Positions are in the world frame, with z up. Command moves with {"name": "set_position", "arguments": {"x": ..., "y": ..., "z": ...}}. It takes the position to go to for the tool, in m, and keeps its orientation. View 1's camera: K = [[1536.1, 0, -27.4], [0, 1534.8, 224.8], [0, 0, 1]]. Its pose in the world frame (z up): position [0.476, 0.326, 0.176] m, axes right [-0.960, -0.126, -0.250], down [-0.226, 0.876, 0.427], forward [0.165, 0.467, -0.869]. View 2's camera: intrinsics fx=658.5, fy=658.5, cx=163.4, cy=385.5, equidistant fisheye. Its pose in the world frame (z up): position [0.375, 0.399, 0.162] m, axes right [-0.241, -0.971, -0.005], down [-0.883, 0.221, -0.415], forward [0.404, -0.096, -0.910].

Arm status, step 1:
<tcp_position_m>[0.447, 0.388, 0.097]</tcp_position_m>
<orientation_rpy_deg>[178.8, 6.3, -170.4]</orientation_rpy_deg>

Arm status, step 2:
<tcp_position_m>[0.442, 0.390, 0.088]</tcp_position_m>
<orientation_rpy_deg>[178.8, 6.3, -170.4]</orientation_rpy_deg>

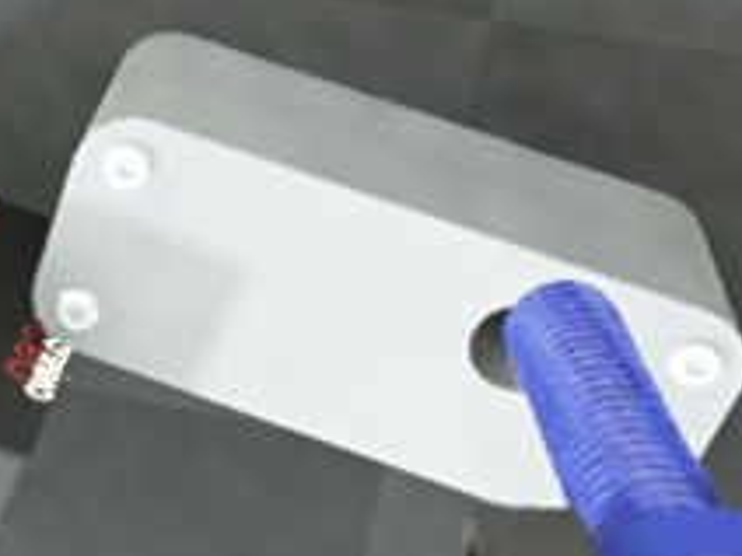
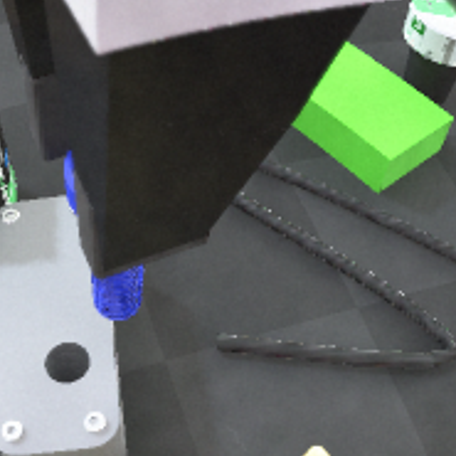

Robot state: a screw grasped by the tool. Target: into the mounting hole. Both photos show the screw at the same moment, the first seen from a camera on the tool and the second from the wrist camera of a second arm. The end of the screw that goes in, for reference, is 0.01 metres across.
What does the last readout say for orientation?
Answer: [178.8, 6.3, -170.4]
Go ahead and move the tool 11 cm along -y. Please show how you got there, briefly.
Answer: Now at [0.442, 0.390, 0.088]
Move by [0.000, -0.110, 0.000]
x: 0.442 + 0.000 = 0.442
y: 0.390 - 0.110 = 0.280
z: 0.088 + 0.000 = 0.088
Final answer: {"name": "set_position", "arguments": {"x": 0.442, "y": 0.280, "z": 0.088}}
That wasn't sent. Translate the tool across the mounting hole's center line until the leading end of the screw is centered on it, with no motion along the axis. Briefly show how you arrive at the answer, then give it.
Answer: Now at [0.442, 0.390, 0.088]
Move by [-0.001, 0.013, 0.000]
x: 0.442 - 0.001 = 0.441
y: 0.390 + 0.013 = 0.403
z: 0.088 + 0.000 = 0.088
Final answer: {"name": "set_position", "arguments": {"x": 0.441, "y": 0.403, "z": 0.088}}
